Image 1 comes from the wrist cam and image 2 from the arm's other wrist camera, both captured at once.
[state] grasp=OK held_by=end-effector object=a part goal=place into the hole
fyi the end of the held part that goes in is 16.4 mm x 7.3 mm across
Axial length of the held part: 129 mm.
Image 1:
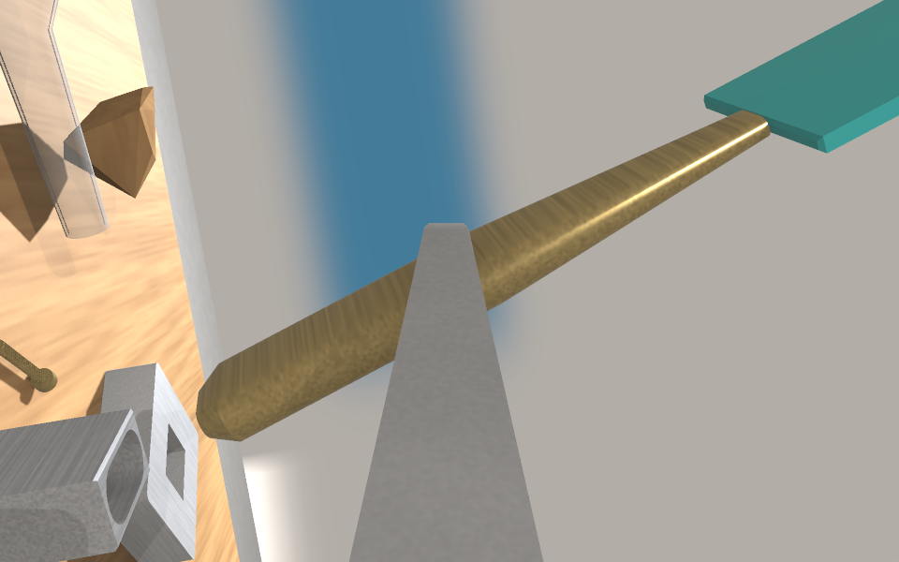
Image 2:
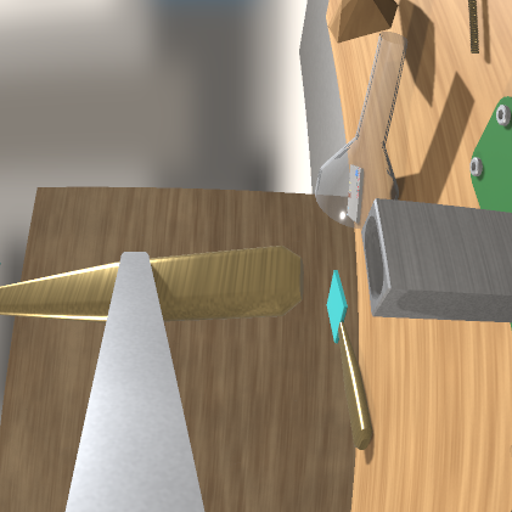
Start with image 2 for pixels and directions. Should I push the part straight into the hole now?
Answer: No. Tilt the part's back end 7 degrees up in the image and 18 degrees towards the camera, pivoting on its leading end. Twist it 6 degrees clockwise, as seen from its back end. Shift the part 5.2 mm up in the image and 6.3 mm towards the camera. Then slide it straight in.

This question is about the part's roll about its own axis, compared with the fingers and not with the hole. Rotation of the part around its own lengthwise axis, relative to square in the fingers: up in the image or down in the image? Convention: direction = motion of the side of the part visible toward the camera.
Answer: Down
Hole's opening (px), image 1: (126, 475)
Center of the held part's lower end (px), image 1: (205, 413)
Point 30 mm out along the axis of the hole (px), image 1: (330, 439)
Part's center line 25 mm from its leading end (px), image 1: (360, 331)
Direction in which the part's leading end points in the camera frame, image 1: [-0.88, 0.47, -0.01]
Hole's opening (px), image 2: (373, 256)
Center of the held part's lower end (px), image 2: (301, 278)
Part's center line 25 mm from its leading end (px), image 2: (190, 286)
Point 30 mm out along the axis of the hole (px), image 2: (224, 248)
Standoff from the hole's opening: 13.5 mm
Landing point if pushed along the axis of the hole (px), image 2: (363, 281)
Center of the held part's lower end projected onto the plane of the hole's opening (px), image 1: (109, 429)

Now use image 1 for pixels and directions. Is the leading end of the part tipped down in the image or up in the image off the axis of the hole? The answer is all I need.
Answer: Down
